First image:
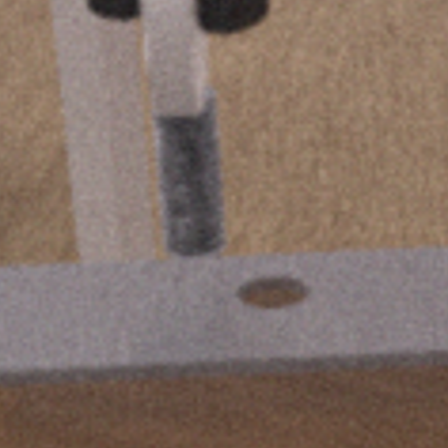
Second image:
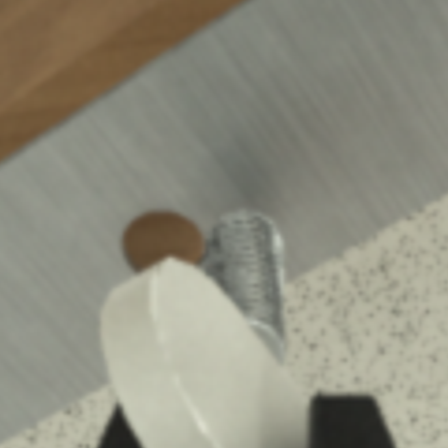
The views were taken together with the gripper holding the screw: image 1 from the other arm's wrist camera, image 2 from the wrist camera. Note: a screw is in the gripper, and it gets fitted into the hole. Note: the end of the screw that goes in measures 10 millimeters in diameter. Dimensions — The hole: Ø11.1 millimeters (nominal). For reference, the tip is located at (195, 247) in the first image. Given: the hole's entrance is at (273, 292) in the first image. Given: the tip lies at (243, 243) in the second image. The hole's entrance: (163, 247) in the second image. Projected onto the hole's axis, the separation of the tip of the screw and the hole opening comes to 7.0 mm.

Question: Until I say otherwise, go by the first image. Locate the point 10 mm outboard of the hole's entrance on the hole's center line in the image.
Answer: (270, 232)

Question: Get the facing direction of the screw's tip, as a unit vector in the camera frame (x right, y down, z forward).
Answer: [0.04, 0.93, 0.37]

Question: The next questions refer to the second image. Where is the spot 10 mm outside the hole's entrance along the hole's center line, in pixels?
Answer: (158, 287)

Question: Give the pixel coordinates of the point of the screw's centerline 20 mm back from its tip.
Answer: (241, 332)

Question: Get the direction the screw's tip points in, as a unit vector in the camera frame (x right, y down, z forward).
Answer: [0.00, -0.61, 0.79]

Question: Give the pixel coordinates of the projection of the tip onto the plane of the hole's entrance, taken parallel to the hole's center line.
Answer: (244, 217)

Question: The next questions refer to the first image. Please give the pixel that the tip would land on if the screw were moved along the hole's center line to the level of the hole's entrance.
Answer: (198, 289)

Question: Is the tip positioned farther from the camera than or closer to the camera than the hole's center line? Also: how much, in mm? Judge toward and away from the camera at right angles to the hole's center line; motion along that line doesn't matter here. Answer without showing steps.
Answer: 3 mm farther

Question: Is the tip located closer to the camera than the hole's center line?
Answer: no

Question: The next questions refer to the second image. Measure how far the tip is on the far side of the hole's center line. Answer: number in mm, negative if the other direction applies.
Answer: -6
